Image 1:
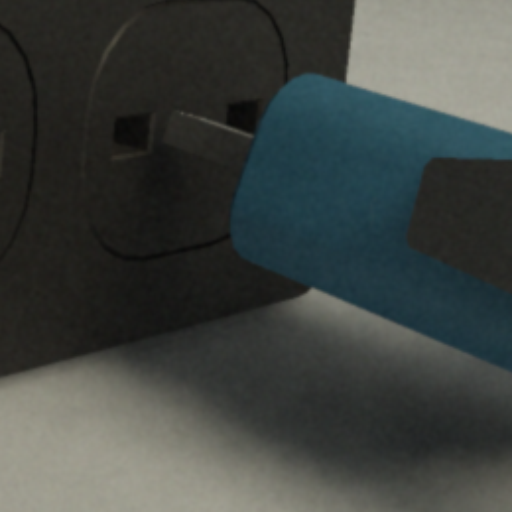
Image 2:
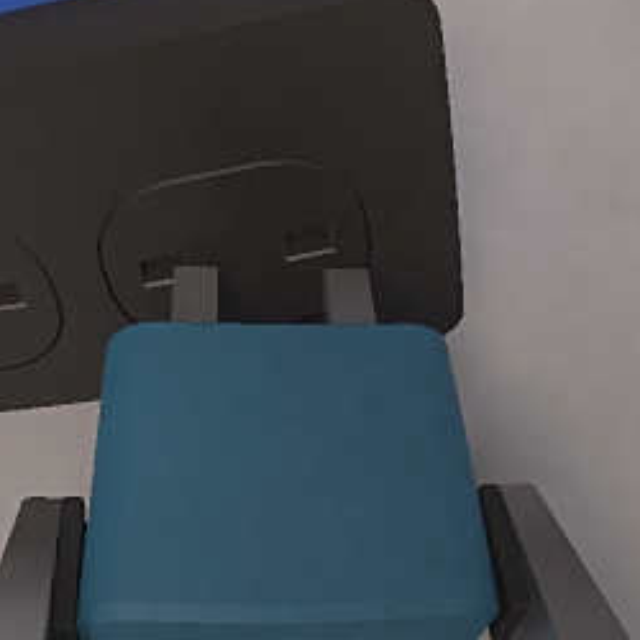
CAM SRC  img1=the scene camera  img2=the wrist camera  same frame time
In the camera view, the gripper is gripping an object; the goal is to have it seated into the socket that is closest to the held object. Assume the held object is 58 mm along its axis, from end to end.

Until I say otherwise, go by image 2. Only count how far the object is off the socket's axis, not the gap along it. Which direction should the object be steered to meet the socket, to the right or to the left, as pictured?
It should be steered to the left.
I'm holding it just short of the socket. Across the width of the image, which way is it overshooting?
To the right.
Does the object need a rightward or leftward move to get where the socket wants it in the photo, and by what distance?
Leftward, 5 mm
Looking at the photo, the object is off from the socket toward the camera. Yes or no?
No
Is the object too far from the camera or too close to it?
Too far from the camera, by 1 mm.
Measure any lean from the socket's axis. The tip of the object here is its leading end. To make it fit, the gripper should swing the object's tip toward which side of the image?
Left
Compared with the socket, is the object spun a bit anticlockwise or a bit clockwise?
clockwise
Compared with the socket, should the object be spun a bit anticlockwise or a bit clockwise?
anticlockwise
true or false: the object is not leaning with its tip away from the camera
true
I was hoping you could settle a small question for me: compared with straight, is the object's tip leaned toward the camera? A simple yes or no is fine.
Yes
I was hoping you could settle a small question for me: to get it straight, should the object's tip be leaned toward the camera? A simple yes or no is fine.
No
